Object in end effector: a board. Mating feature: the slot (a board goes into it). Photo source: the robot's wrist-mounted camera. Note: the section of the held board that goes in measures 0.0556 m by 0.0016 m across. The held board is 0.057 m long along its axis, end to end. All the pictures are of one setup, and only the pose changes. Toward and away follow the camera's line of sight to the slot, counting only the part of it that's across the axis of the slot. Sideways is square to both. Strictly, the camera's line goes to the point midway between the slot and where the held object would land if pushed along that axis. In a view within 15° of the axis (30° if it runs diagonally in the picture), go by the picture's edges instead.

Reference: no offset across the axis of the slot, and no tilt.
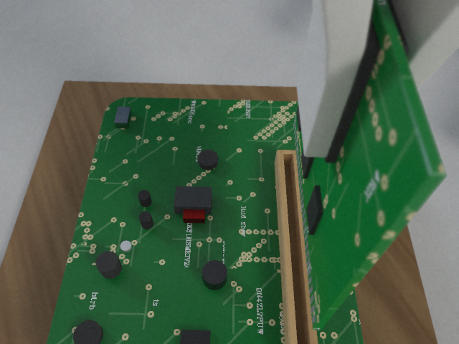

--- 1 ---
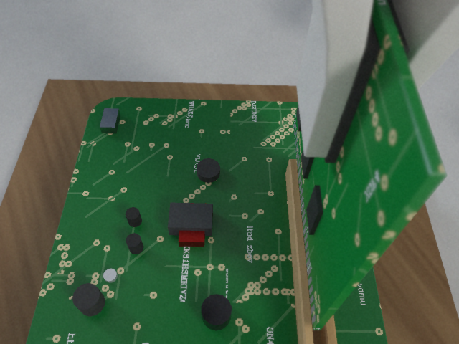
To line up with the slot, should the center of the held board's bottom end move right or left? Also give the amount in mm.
right, 6.6 mm
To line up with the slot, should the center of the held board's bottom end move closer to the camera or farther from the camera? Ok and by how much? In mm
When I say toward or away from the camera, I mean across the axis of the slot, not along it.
closer, 11.9 mm
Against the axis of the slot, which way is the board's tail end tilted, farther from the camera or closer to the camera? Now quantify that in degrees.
0°
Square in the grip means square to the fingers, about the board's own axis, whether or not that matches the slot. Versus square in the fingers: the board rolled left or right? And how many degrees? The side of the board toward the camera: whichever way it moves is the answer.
0°
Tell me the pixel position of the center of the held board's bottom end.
[304, 211]
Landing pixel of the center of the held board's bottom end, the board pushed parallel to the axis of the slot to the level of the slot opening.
[303, 213]

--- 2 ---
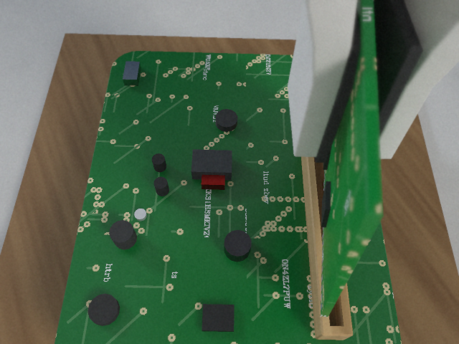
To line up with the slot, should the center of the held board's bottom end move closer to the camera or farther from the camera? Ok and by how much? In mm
closer, 0.6 mm
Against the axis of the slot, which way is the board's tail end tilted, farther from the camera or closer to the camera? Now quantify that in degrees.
closer, 4°
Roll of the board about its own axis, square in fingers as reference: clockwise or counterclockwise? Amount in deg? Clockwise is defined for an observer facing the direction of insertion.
clockwise, 7°
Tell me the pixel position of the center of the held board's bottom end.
[326, 199]
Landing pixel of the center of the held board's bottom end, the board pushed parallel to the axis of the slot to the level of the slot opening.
[324, 203]

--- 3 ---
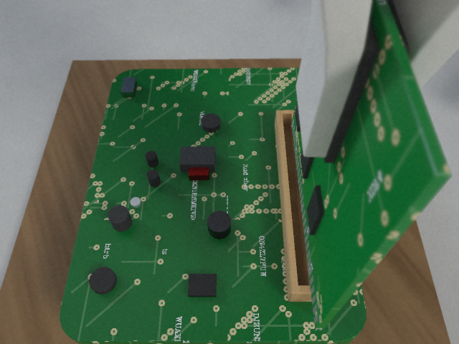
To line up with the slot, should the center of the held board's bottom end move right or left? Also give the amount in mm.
left, 4.0 mm
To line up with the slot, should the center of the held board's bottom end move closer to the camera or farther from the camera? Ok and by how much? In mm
farther, 13.8 mm
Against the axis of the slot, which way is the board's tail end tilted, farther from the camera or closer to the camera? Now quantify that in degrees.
farther, 1°
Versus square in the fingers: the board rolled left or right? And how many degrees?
right, 1°
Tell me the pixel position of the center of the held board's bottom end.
[304, 211]
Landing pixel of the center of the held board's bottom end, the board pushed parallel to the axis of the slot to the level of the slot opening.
[298, 233]

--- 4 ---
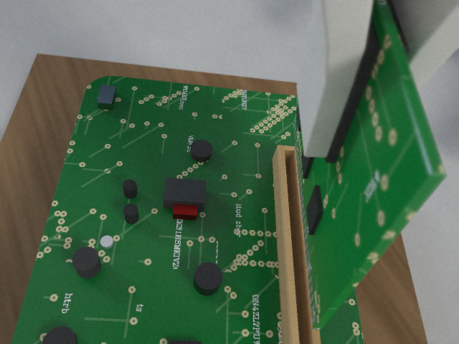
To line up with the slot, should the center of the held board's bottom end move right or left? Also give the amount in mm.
right, 2.4 mm
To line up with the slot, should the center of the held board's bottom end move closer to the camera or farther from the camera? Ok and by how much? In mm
closer, 4.4 mm
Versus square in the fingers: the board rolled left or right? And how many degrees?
0°
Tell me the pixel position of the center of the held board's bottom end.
[304, 211]
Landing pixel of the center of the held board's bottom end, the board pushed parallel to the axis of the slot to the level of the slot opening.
[297, 223]

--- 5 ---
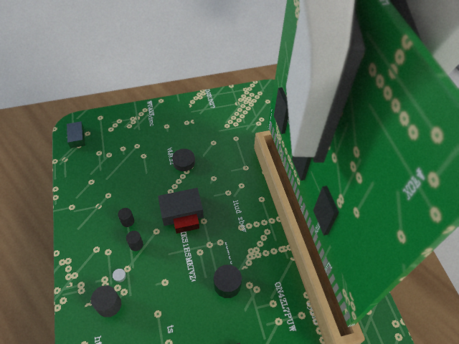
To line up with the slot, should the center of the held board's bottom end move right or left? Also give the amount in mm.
0.0 mm
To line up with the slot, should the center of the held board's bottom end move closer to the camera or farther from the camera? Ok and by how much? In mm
0.0 mm
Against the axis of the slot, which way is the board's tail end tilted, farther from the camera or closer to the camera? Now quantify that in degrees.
0°
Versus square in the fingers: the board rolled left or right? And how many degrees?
right, 15°
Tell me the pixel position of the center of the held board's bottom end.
[304, 211]
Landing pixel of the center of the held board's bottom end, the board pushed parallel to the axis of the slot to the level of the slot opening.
[301, 219]

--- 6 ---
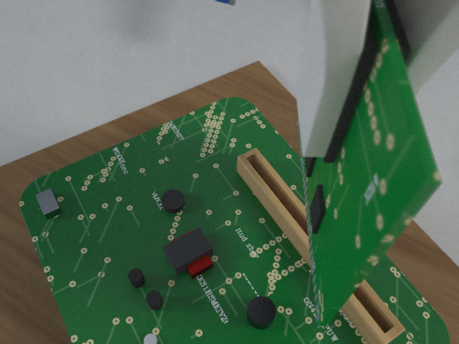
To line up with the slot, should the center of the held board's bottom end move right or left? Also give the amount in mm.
right, 2.6 mm
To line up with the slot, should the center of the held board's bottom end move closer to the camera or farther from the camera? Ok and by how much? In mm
closer, 0.8 mm
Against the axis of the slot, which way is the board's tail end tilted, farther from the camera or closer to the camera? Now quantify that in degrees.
closer, 2°
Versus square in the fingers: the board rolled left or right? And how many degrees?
0°
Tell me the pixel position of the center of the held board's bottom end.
[308, 209]
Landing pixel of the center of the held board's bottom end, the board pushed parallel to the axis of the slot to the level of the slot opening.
[302, 225]

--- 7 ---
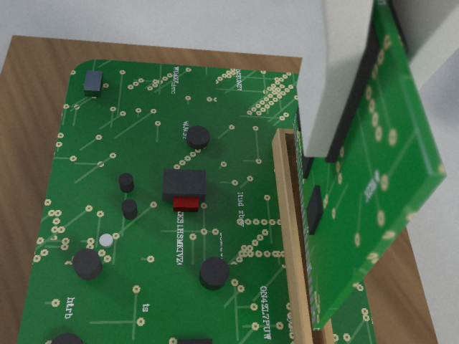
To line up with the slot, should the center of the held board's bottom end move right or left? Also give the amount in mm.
right, 0.1 mm
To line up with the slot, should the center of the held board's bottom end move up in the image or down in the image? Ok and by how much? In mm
down, 4.0 mm
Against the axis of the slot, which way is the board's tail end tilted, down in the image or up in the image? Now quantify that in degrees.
up, 4°
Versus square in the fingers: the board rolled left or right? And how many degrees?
0°
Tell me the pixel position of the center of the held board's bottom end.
[304, 211]
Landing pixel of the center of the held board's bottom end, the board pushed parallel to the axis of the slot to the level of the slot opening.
[301, 214]
